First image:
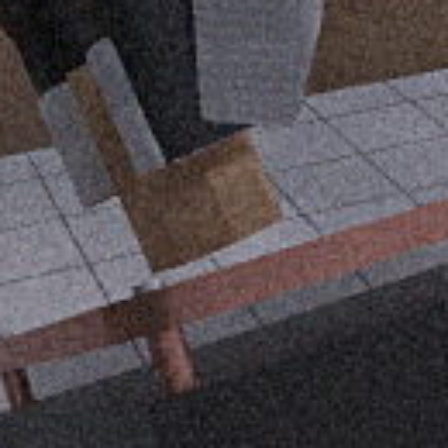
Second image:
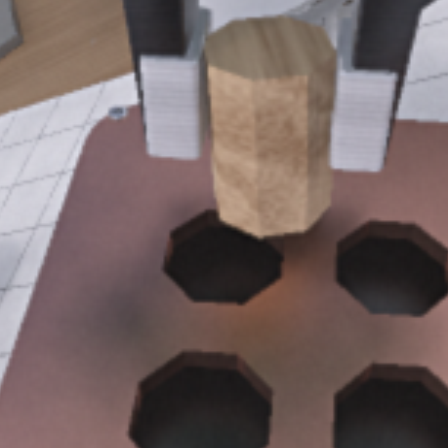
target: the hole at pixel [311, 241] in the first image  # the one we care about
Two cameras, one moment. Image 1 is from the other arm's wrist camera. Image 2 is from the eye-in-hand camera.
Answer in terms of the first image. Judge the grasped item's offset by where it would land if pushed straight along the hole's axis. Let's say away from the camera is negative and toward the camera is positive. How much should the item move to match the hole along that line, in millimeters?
+3 mm

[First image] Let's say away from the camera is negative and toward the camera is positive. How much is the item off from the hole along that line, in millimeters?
-3 mm

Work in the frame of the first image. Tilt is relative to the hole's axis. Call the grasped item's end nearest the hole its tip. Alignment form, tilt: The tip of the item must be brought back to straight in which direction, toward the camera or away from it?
The tip must be brought back 6.1° toward the camera.

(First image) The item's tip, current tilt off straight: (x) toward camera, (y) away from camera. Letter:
y

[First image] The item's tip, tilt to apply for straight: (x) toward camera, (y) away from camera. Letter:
x

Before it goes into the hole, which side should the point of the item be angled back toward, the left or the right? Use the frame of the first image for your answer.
It should be angled back toward the left.

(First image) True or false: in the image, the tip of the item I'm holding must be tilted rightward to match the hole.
False

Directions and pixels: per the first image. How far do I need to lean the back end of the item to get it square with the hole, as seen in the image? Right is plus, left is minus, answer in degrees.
6.2°

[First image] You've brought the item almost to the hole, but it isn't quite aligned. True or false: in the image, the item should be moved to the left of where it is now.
False

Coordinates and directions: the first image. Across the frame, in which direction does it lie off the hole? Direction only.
left
